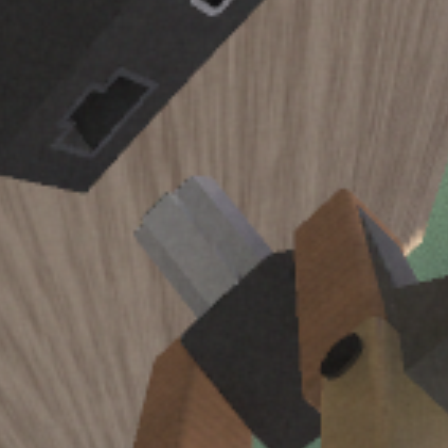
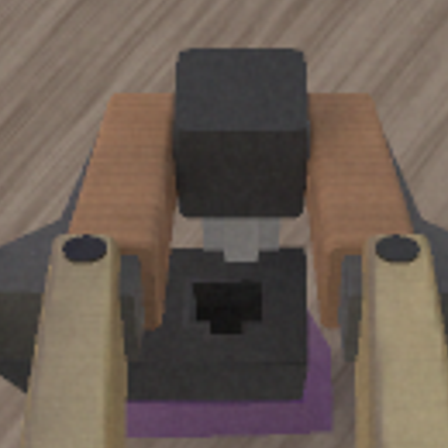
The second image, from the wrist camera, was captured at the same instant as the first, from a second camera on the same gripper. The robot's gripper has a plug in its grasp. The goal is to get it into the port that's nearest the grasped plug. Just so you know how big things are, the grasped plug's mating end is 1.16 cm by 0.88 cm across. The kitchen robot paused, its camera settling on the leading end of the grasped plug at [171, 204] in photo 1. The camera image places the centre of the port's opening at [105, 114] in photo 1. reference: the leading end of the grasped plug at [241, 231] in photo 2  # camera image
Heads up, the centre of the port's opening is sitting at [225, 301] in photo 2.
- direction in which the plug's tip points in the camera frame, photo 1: [-0.63, -0.76, 0.18]
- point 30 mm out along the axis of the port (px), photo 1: [235, 288]
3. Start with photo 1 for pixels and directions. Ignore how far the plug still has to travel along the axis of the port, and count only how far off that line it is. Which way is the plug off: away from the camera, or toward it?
away
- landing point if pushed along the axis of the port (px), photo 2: [243, 256]
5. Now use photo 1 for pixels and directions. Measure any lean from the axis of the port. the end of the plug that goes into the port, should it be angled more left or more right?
right
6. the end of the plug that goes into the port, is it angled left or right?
left
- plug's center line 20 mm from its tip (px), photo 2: [241, 159]
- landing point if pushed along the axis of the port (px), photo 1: [125, 141]
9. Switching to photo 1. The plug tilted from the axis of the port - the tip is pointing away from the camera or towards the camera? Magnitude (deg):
9 degrees towards
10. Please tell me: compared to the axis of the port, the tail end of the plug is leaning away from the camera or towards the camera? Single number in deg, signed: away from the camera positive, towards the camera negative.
+9
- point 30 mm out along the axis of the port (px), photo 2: [215, 241]
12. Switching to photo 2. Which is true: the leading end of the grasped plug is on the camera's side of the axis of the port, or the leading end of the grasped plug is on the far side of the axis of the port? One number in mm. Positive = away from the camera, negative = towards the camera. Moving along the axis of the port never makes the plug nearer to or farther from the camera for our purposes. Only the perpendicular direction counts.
+8
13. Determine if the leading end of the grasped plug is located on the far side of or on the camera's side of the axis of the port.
far side
